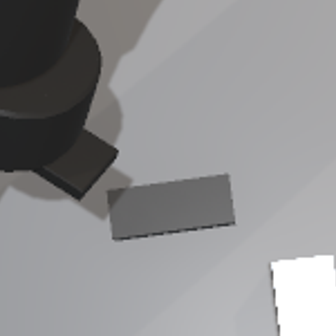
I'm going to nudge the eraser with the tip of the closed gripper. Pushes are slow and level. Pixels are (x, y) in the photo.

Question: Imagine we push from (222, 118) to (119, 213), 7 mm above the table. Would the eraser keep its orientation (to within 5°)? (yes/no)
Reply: no
